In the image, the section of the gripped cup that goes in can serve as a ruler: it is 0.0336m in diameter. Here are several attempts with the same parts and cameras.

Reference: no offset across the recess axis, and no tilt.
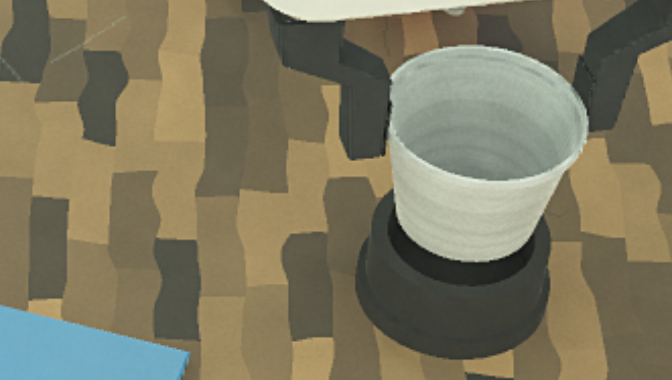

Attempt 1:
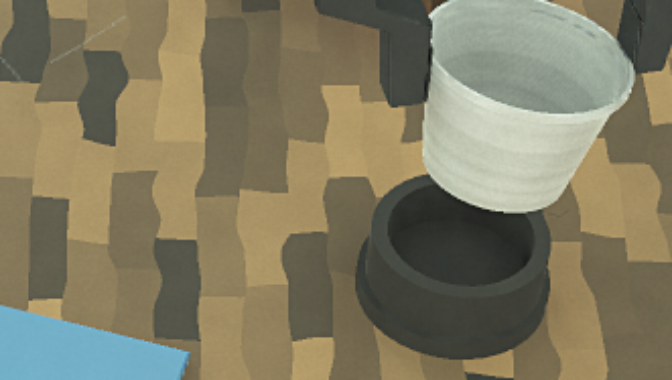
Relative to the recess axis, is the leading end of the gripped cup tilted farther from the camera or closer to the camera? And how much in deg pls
8° closer
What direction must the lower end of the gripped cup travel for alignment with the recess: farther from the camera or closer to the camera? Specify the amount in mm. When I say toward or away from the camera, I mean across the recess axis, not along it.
8.6 mm farther
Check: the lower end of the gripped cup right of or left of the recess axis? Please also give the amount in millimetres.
4.5 mm right
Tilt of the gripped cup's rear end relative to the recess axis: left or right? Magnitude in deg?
5° right
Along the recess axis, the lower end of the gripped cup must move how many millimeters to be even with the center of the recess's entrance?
30.5 mm

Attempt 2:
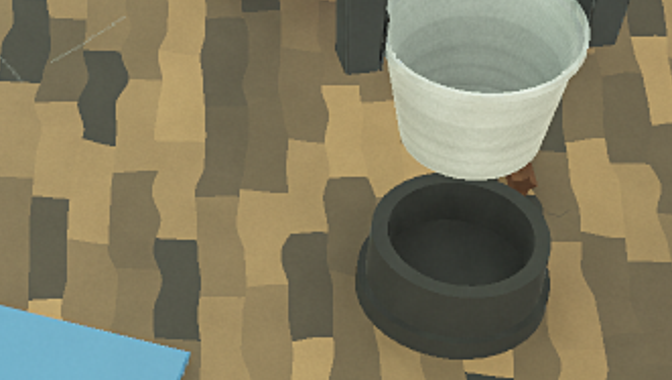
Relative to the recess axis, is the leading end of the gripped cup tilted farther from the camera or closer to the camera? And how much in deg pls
1° farther
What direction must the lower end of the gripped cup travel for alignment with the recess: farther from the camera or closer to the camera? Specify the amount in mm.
6.0 mm closer
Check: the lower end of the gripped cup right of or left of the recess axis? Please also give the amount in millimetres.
2.4 mm left
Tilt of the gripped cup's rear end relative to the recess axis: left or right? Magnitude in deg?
3° left
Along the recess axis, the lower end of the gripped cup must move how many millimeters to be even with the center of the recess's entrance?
27.4 mm

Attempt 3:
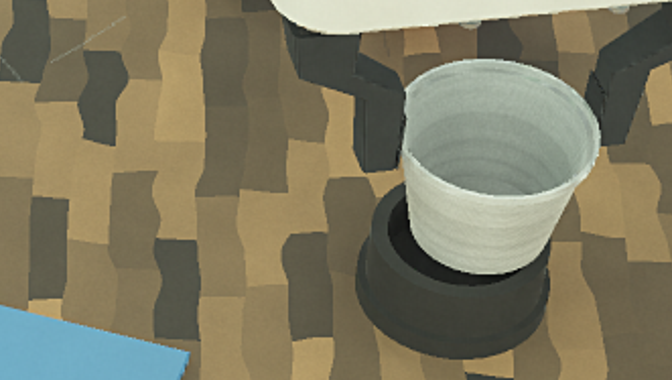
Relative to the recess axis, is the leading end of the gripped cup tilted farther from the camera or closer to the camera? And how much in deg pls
1° farther
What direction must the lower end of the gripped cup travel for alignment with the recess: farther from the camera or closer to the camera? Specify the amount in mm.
1.2 mm closer
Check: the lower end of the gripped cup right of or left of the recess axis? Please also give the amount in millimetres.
3.7 mm right
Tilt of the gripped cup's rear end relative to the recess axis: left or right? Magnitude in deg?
1° left
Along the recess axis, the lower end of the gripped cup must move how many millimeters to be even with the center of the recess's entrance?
2.8 mm

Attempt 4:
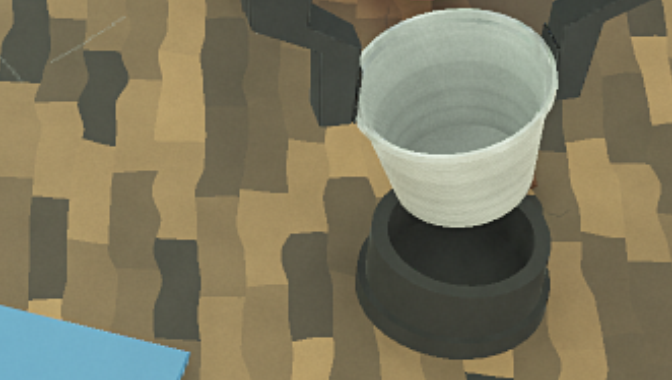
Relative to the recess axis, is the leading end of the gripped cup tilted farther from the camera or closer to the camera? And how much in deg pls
7° farther
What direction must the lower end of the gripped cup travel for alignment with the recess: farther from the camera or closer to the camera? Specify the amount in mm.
5.4 mm closer
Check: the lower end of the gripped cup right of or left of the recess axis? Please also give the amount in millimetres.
2.2 mm left
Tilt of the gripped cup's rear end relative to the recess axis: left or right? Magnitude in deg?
12° left
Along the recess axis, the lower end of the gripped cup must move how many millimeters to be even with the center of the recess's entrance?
14.0 mm

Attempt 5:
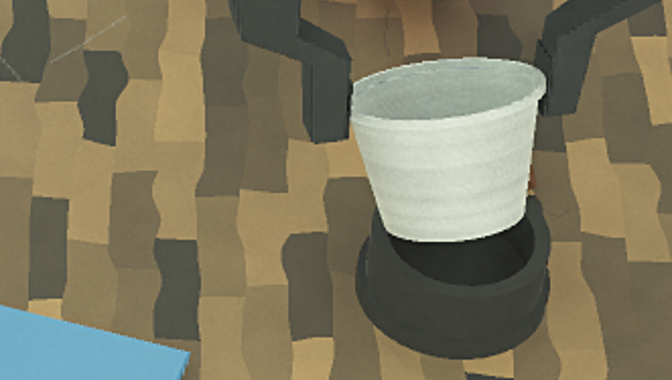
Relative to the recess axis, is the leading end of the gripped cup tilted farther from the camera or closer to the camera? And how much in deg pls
22° closer
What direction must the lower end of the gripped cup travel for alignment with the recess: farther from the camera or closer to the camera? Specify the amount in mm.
5.2 mm farther
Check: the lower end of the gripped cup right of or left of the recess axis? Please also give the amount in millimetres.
2.5 mm left
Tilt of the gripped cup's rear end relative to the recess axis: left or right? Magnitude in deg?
15° left
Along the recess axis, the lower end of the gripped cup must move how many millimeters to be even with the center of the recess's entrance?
9.8 mm

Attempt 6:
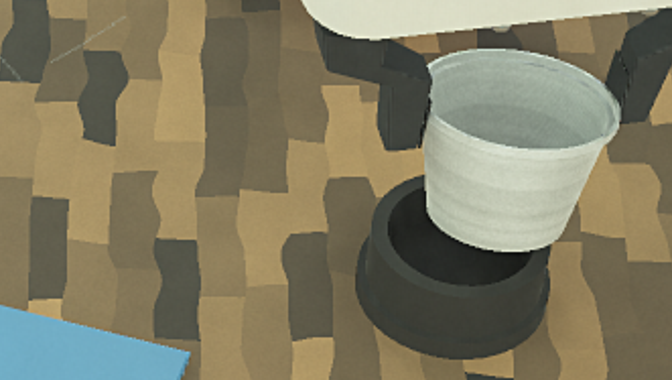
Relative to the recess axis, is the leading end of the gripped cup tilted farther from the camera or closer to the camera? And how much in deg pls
12° closer
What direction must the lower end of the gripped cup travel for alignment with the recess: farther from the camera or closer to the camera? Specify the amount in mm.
2.8 mm closer
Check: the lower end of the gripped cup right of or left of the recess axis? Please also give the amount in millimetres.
7.2 mm right
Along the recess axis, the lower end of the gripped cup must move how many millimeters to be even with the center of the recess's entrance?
5.9 mm

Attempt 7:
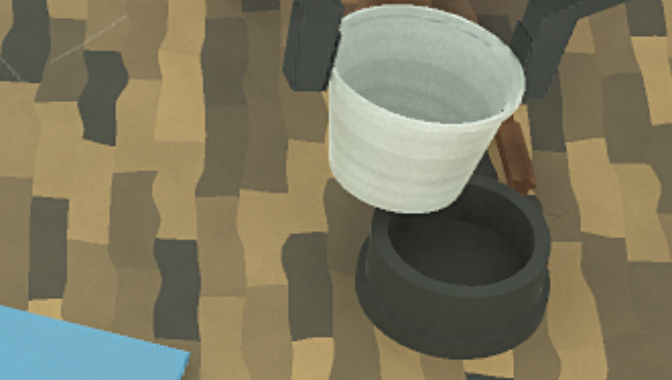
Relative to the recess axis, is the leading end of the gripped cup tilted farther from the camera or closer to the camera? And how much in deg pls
6° closer
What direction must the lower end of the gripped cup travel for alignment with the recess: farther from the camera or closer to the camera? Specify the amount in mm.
10.5 mm closer
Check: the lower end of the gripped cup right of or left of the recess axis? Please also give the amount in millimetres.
18.2 mm left
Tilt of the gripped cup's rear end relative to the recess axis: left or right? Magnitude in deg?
5° right
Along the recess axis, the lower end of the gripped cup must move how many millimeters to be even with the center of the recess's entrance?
7.7 mm
